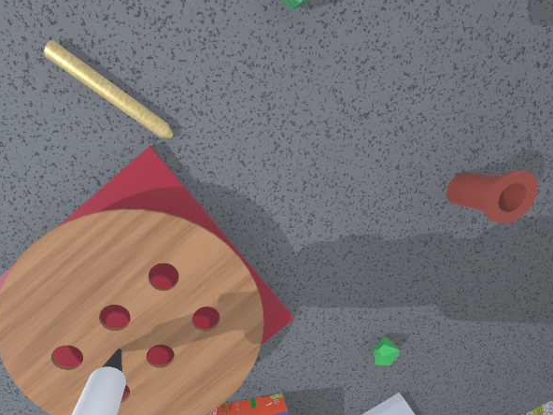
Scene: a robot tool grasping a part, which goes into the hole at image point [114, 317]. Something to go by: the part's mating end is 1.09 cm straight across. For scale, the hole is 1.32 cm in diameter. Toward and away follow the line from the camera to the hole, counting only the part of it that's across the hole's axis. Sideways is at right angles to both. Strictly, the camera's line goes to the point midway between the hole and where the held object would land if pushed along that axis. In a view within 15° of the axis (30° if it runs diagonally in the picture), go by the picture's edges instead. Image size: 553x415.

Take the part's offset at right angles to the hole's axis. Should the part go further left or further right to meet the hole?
left

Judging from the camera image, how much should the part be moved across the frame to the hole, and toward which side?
6 mm toward the left

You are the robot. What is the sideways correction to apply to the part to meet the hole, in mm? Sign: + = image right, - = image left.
-6 mm

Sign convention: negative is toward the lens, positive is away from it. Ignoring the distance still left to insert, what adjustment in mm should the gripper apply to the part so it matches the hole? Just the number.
-16

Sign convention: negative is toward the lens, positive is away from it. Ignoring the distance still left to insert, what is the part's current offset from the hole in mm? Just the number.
16

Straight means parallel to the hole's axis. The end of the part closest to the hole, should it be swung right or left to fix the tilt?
It should be swung left.
